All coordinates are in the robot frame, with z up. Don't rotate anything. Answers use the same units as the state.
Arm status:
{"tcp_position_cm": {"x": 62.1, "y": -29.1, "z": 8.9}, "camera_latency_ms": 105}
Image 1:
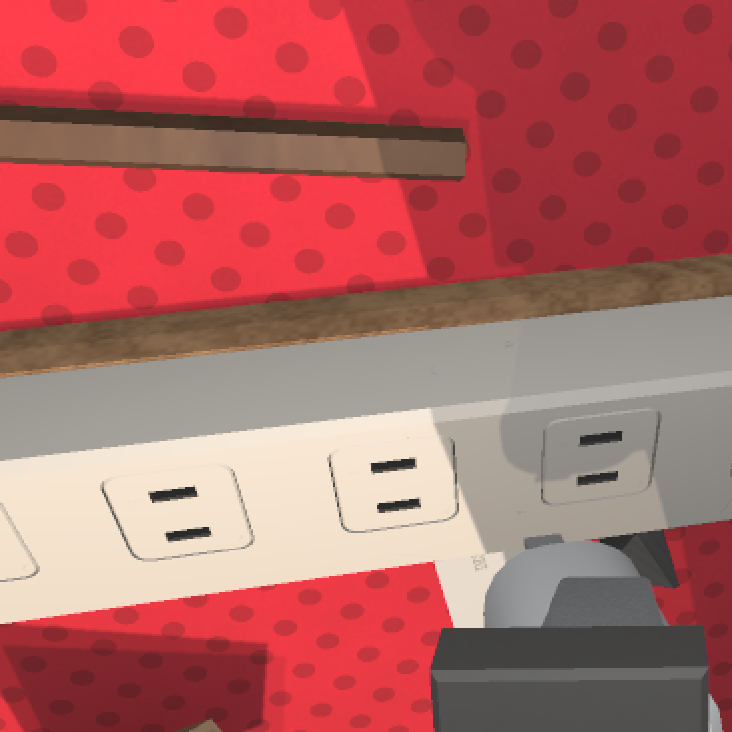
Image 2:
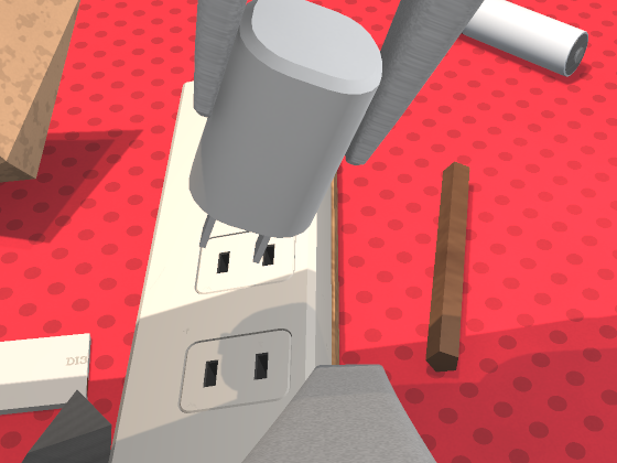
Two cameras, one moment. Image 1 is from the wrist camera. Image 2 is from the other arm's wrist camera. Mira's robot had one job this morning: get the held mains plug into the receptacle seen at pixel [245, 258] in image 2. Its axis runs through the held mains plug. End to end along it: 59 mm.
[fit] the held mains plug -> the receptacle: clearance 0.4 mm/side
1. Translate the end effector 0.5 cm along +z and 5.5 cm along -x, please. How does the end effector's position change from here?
{"x": -5.5, "y": 0.0, "z": 0.5}
